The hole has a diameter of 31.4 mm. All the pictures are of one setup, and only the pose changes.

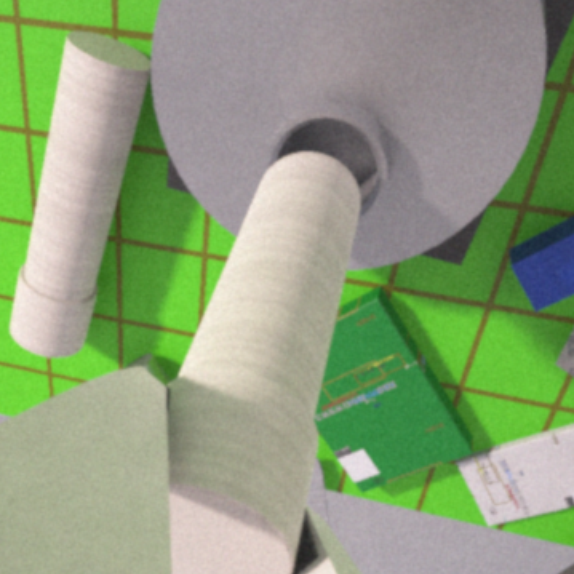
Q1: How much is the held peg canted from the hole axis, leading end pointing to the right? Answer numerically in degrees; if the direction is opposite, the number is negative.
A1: -3
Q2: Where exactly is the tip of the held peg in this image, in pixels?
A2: (308, 203)
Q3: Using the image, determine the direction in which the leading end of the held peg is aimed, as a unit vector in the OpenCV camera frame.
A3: [0.25, -0.72, 0.64]

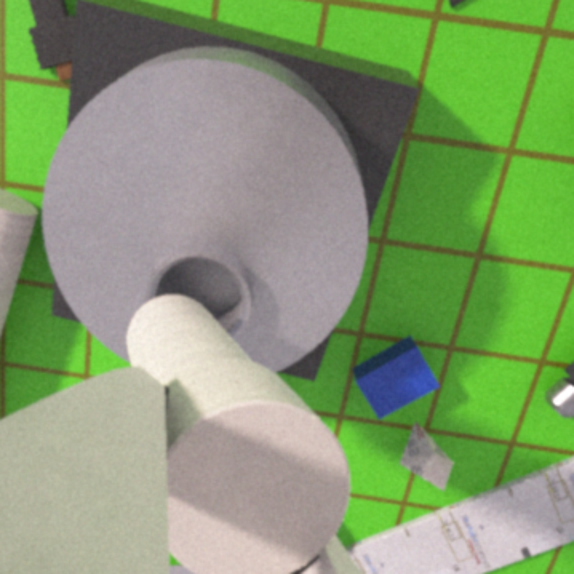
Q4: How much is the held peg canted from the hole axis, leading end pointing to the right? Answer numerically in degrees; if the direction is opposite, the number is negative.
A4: -10
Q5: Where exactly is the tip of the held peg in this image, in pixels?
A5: (172, 340)
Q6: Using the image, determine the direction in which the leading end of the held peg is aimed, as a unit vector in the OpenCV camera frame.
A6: [-0.16, -0.36, 0.92]

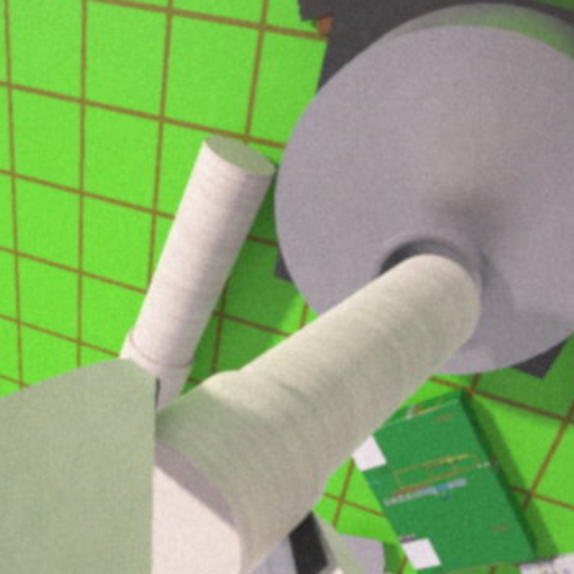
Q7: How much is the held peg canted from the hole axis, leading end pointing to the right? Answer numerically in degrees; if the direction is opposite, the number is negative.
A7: 12
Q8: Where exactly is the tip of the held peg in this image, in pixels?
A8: (428, 305)
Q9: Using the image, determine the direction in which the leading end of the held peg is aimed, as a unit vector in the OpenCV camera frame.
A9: [0.59, -0.45, 0.67]
